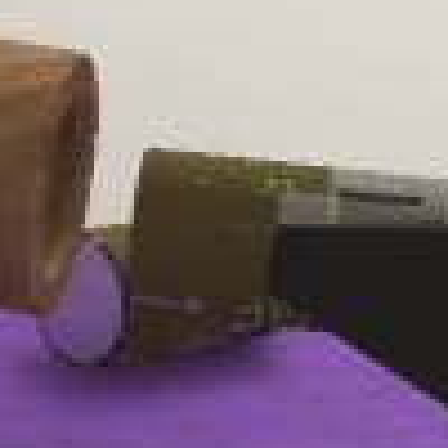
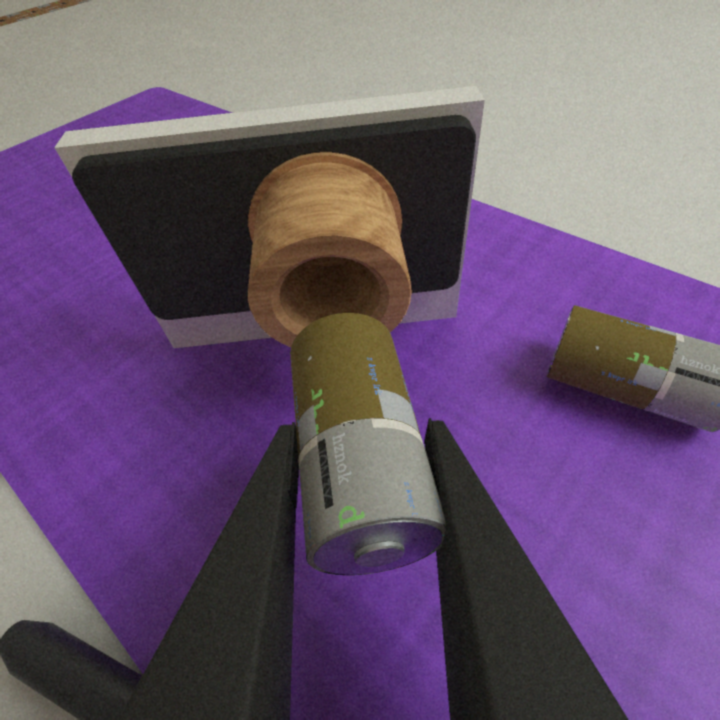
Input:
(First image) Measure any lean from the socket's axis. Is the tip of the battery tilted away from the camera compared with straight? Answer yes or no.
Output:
no
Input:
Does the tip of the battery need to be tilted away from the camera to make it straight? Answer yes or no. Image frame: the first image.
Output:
yes
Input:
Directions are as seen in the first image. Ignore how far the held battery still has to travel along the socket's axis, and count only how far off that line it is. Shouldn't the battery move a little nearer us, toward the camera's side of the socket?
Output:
Yes
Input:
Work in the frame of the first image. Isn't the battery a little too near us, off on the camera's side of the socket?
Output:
No
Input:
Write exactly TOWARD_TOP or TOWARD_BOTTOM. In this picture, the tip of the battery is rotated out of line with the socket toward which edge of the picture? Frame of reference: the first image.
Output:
TOWARD_BOTTOM
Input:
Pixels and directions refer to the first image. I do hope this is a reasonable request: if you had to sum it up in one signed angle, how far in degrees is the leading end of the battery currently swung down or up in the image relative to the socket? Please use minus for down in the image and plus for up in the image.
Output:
-4°
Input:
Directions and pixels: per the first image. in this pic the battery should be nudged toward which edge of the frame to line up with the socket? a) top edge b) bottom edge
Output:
a
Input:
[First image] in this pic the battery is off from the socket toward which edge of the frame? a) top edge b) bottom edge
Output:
b
